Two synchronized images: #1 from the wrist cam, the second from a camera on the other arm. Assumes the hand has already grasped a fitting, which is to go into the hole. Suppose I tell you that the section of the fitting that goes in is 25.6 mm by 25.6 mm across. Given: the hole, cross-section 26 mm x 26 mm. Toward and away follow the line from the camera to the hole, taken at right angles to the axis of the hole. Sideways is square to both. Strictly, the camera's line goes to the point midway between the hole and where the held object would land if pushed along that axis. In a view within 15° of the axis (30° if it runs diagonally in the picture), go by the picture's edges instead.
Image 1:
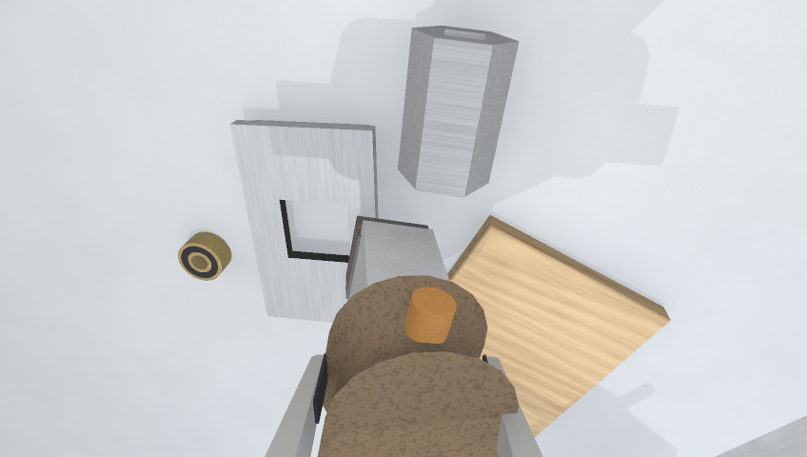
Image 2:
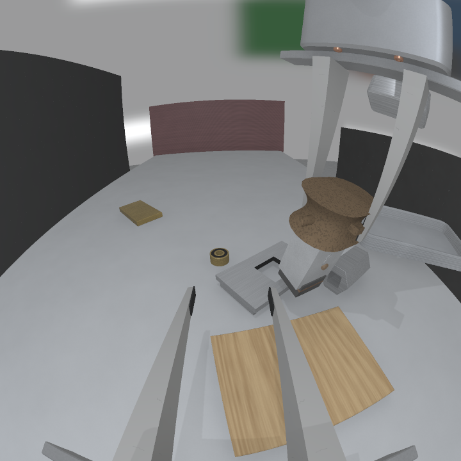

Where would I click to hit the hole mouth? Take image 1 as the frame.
x=316, y=232
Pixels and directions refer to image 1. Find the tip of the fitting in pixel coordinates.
x=385, y=249
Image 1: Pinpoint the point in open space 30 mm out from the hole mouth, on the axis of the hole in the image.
x=288, y=278
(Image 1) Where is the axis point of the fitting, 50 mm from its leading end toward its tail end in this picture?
x=399, y=345
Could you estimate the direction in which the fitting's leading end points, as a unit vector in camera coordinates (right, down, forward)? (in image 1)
[-0.10, -0.50, 0.86]
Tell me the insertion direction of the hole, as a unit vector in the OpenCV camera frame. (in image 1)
[0.15, -0.50, 0.85]
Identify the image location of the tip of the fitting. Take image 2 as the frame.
x=298, y=280
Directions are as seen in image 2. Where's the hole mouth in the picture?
x=274, y=268
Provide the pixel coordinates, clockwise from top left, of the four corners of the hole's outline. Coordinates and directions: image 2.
x=254, y=267, x=273, y=256, x=294, y=269, x=275, y=282
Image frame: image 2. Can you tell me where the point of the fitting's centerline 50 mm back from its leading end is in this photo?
x=324, y=234
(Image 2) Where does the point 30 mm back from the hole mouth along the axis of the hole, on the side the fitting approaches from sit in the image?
x=277, y=239
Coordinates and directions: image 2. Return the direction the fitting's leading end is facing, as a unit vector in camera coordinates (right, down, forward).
[-0.14, 0.76, 0.64]
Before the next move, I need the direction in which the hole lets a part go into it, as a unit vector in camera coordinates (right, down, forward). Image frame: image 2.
[0.02, 0.87, 0.48]
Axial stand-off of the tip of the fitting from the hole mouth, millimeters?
5 mm
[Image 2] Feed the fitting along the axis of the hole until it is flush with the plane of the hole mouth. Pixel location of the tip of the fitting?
x=297, y=285
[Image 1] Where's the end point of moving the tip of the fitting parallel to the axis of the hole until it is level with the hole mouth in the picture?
x=387, y=242
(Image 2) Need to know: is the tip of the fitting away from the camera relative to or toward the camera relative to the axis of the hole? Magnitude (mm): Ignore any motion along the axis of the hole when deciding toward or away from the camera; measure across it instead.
toward, 17 mm
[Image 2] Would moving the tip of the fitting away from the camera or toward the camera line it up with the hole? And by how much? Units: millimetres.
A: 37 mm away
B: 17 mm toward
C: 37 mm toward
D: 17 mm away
D
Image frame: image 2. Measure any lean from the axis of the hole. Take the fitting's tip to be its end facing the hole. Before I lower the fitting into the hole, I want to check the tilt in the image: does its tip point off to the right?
No
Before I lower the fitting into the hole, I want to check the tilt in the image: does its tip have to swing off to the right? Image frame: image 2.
Yes
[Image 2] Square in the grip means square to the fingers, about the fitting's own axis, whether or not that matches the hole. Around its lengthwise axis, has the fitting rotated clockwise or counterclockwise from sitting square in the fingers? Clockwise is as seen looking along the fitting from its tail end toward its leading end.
clockwise
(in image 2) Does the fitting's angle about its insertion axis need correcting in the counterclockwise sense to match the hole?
Yes.
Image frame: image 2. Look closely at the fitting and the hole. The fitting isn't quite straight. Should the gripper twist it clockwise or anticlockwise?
anticlockwise
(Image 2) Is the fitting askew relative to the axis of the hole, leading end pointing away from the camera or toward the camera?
away
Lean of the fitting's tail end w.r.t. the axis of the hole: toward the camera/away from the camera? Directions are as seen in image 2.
toward
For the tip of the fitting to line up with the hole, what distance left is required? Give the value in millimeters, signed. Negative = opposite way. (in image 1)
26
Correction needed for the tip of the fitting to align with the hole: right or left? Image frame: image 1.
left
